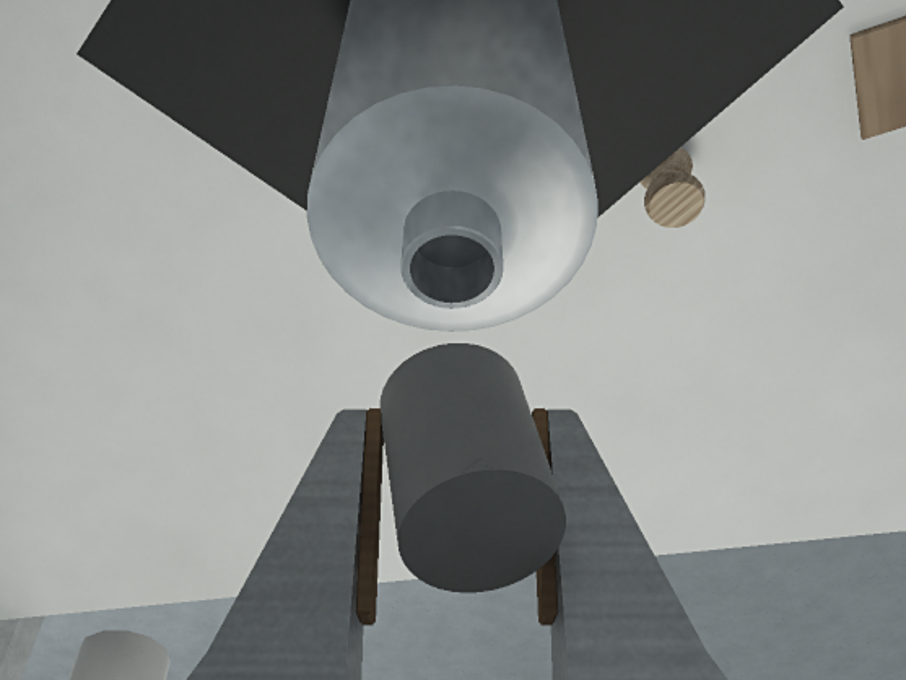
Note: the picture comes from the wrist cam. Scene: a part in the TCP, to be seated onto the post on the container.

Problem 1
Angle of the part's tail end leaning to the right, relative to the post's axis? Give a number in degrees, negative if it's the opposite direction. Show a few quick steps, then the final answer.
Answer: Leading end at (451, 401)
20 mm back along its center line: (476, 509)
If it were straight, that would be at (450, 525)
The difference has a component of 26.3 px to the right
At about 8.88 px/mm, that's 26.3 / 8.88 = 3.0 mm
Its tail end leans asin(3.0 / 20) = 9° that way, so its leading end points to the left
So: 9
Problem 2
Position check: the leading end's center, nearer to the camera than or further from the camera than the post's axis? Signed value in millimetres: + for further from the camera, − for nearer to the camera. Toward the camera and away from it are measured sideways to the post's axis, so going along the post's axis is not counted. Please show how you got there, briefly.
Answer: Leading end at (451, 401), post at (452, 270)
Gap along the axis ≈ 20.2 mm
Pushed straight on, it lands at (451, 303)
Its miss has a component of 33.1 px further from the camera
Scale that way ≈ 5.53 px/mm
Offset = 33.1 / 5.53 = 6.0 mm
So: 6.0
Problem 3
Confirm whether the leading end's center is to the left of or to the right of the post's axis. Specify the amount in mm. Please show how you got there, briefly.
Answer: Leading end at (451, 401), post at (452, 270)
Gap along the axis ≈ 20.2 mm
Pushed straight on, it lands at (451, 303)
Its miss has a component of 0.1 px to the left
Scale that way ≈ 6.98 px/mm
Offset = 0.1 / 6.98 = 0.0 mm
So: 0.0 mm
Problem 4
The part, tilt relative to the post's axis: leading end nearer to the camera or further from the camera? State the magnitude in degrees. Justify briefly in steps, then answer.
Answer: If it were straight, the part would be seen about 45° from end-on
It's seen about 38° from end-on
Its tail end leans 45 - 38 = 7° nearer to the camera, so its leading end points further from the camera
So: 7° further
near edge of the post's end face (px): (452, 227)
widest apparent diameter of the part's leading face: 143 px
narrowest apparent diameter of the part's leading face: 112 px
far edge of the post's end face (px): (451, 309)
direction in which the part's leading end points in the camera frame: [-0.15, -0.56, 0.81]
